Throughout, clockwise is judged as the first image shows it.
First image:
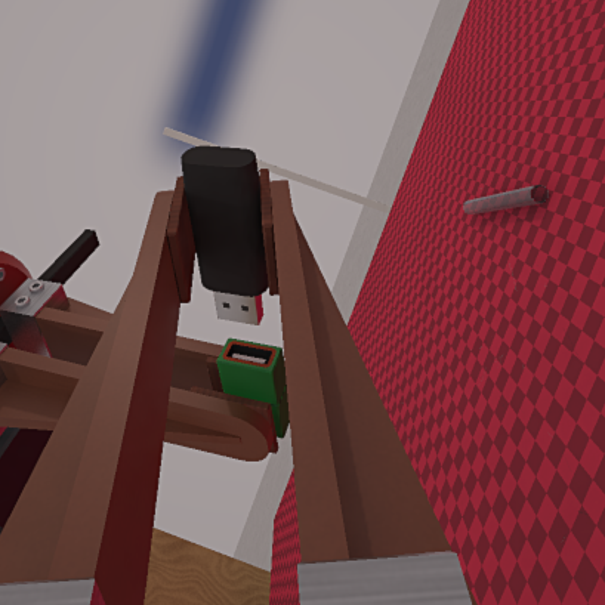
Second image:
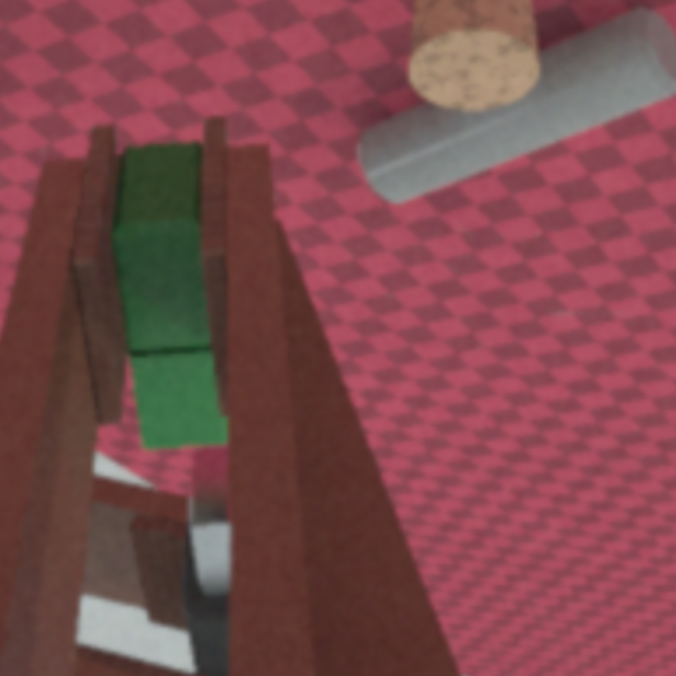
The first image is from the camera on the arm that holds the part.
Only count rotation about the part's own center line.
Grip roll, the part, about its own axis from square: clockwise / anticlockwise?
Clockwise
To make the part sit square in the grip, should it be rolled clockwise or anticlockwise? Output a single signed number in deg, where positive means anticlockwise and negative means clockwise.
20
